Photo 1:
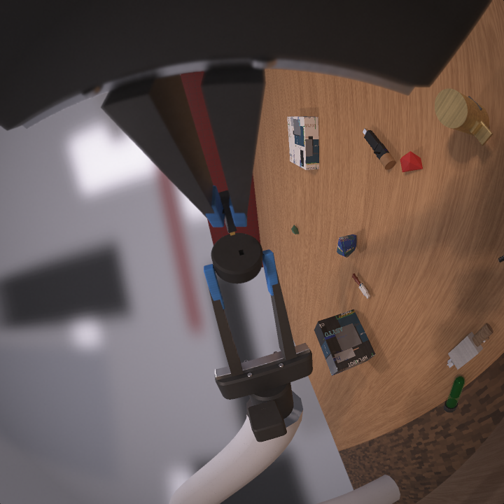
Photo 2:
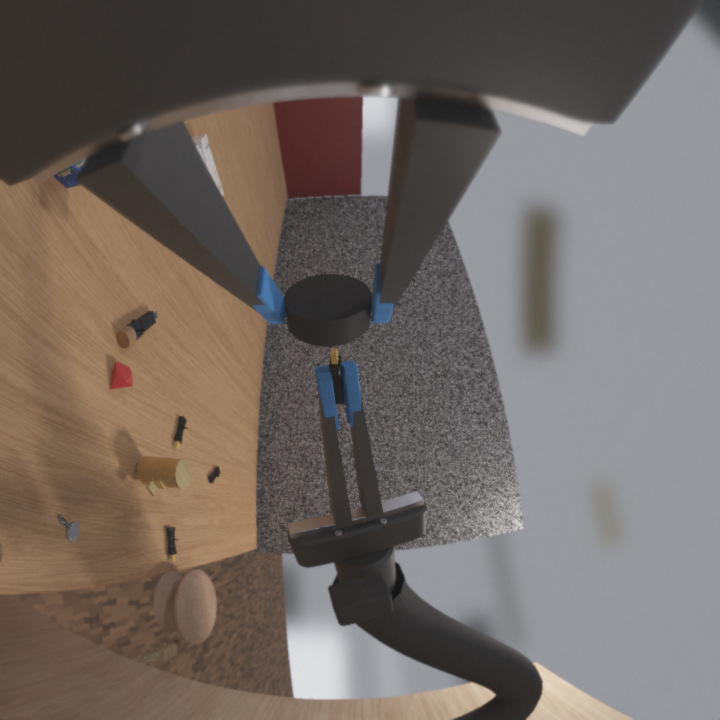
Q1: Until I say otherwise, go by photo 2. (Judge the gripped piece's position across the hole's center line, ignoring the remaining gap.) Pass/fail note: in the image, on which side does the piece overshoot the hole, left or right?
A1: Right
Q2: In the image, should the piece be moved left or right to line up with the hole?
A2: Left
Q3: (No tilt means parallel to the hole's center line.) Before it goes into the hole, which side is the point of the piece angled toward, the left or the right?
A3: It's angled toward the left.
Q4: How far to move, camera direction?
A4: 3 mm toward the camera.
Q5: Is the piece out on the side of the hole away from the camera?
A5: Yes
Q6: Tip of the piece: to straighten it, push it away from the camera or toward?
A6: Toward
